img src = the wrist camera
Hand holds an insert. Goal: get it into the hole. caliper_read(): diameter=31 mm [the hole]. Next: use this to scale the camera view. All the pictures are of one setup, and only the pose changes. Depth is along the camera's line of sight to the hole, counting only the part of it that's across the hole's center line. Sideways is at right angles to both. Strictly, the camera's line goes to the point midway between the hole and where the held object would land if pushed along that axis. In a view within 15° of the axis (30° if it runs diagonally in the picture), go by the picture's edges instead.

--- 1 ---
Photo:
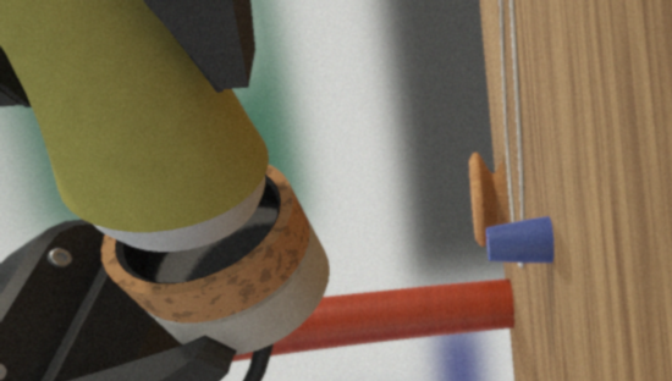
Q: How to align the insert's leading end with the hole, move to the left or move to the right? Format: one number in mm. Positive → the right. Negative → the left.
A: 0
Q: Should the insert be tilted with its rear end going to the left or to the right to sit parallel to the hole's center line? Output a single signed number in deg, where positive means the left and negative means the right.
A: 9
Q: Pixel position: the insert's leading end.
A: (184, 199)
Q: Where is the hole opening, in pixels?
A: (199, 219)

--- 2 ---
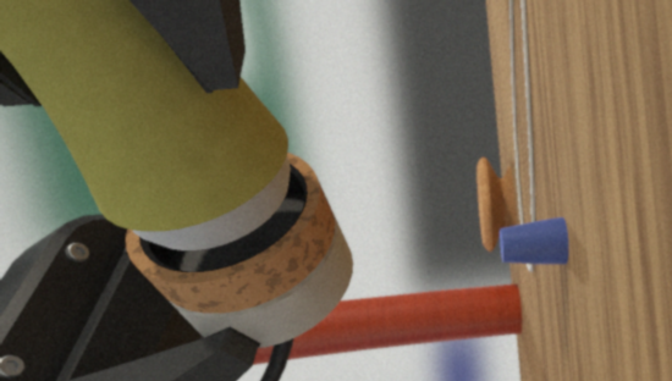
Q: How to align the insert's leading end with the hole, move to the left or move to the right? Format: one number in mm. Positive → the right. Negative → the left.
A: 0
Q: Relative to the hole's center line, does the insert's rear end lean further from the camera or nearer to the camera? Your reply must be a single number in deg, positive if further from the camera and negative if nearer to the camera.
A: 0
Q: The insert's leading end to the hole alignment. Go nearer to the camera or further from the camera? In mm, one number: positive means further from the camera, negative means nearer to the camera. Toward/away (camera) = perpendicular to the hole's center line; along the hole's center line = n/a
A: 0
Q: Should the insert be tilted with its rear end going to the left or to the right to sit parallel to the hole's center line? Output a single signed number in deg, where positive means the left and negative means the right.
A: 0
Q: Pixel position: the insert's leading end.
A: (217, 197)
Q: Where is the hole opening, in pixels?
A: (225, 208)

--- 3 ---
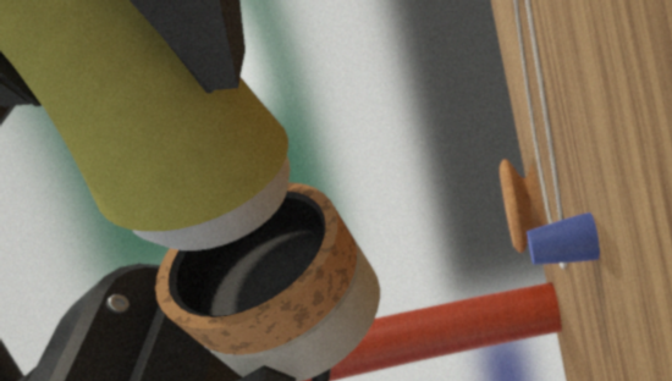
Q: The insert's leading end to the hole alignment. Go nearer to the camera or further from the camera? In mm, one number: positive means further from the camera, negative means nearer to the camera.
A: -7
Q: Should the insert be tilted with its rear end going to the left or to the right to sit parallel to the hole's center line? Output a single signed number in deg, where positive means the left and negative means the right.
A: 5
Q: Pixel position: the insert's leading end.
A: (217, 197)
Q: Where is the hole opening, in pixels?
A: (247, 248)

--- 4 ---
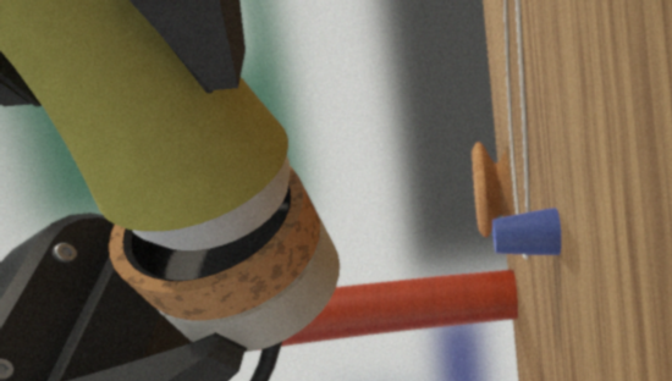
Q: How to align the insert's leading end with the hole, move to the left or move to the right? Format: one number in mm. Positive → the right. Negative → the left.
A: -3
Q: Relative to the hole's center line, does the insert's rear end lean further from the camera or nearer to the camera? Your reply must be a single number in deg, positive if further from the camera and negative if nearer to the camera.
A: 2
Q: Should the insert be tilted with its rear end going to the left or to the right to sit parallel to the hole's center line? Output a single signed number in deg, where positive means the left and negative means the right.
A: 1
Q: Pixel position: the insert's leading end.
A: (217, 197)
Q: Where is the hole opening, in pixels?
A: (208, 214)

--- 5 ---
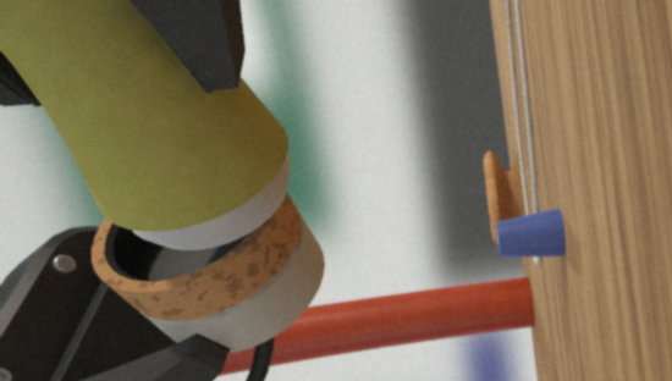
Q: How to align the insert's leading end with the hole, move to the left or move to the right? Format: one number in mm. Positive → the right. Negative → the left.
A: -7
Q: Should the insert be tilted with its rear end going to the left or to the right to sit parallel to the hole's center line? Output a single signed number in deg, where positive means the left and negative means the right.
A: 3
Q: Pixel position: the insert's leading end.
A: (217, 197)
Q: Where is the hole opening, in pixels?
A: (187, 216)

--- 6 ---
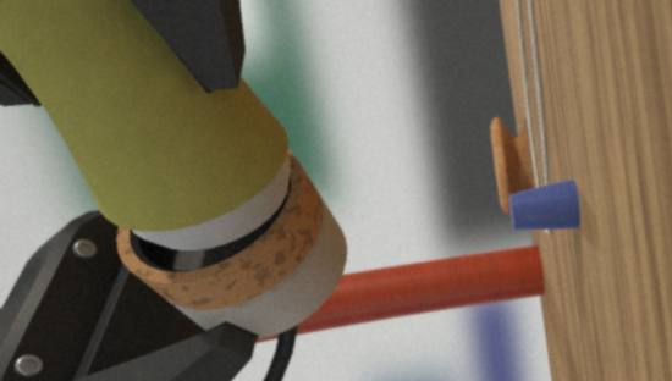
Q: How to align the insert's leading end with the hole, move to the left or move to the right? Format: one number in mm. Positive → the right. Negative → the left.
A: -2
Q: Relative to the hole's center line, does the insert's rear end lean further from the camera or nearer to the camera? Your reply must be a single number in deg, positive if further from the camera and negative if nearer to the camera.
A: 0
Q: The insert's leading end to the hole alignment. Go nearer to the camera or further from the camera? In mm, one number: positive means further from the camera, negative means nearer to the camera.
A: 2
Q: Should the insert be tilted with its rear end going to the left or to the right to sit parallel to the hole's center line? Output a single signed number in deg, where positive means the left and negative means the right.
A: 6
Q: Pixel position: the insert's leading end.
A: (217, 197)
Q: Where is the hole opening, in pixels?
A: (210, 203)
